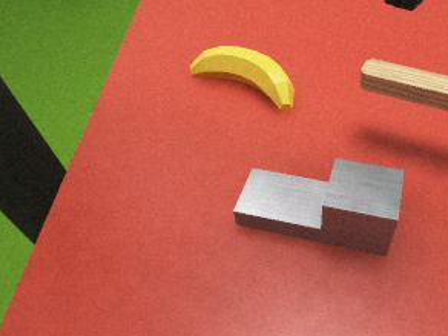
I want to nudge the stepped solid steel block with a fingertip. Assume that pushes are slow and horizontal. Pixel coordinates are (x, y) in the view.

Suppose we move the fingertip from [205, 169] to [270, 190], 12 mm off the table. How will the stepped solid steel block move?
It slides along with almost no turn.

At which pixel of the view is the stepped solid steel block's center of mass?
[333, 206]

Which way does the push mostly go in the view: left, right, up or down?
right
